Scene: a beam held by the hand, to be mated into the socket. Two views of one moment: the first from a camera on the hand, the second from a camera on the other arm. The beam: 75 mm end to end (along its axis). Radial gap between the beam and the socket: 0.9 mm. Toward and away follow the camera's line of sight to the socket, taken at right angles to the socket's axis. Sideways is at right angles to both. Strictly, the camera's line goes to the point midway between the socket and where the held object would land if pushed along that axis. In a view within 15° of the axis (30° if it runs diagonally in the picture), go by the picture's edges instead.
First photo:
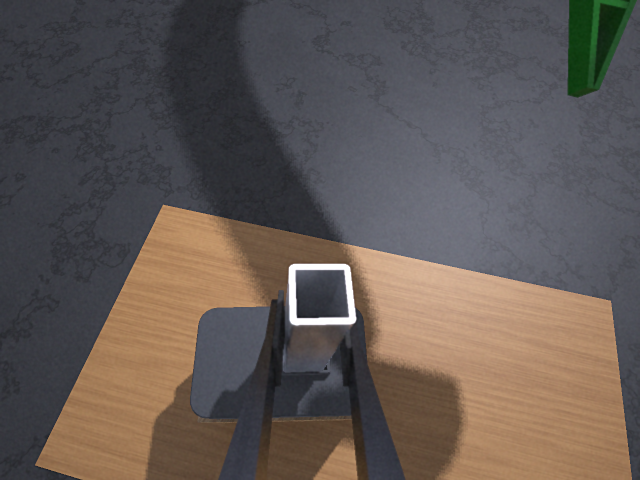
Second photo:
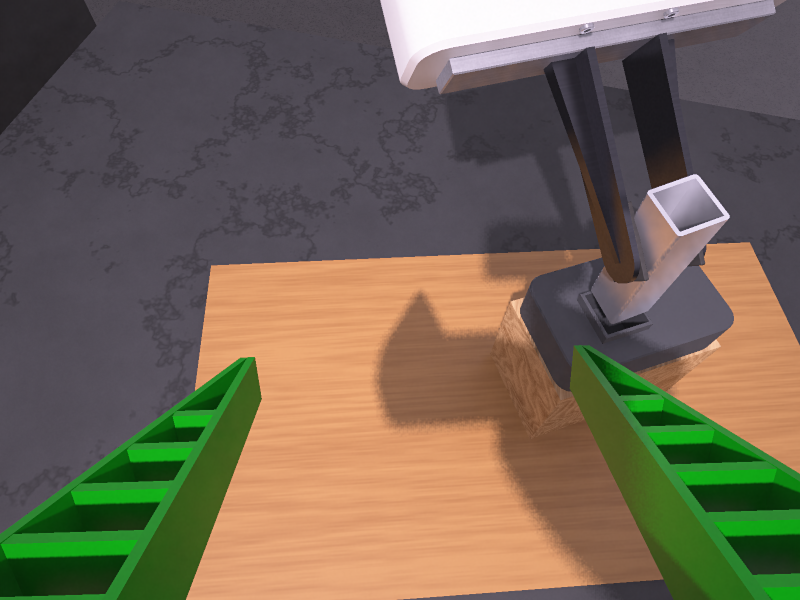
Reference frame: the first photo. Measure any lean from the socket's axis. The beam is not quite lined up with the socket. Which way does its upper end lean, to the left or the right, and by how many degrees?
To the right, 6°
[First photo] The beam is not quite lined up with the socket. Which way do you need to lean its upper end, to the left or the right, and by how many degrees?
To the left, 6°
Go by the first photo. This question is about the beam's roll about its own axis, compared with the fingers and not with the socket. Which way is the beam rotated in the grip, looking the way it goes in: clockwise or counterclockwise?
counterclockwise
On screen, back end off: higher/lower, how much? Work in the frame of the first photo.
Higher, 4°
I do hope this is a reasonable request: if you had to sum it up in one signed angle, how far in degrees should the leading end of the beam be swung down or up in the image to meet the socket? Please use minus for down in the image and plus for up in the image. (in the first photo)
+4°
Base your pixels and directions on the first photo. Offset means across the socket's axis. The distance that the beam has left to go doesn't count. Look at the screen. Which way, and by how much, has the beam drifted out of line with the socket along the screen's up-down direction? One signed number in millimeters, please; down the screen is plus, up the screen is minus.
+2.2 mm
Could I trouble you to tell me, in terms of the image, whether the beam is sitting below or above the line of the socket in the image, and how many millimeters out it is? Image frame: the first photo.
Below, 2.2 mm
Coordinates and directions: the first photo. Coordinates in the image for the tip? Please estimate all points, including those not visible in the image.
(302, 350)
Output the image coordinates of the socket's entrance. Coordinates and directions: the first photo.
(304, 347)
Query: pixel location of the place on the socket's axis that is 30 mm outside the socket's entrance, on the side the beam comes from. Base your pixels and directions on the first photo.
(303, 334)
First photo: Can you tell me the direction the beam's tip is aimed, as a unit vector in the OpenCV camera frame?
[-0.10, 0.49, 0.87]
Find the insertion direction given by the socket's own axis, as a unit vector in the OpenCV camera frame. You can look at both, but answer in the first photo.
[0.00, 0.44, 0.90]
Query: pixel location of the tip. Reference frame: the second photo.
(619, 299)
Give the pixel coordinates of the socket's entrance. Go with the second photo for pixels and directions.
(616, 308)
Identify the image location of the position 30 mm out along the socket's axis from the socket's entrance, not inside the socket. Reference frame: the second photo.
(642, 273)
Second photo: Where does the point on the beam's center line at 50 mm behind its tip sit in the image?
(660, 242)
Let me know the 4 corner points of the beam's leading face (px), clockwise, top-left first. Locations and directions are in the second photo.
(589, 288), (627, 274), (650, 310), (611, 324)
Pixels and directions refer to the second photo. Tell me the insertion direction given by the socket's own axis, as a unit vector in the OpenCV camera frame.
[-0.02, 0.51, 0.86]
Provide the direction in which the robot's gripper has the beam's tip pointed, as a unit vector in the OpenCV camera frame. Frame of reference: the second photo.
[0.06, 0.43, 0.90]
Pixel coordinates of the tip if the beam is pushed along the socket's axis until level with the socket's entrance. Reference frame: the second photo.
(616, 303)
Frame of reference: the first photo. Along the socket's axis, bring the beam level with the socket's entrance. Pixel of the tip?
(302, 352)
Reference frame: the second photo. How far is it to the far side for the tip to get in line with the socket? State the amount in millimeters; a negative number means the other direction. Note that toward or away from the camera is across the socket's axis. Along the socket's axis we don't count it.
-2.0
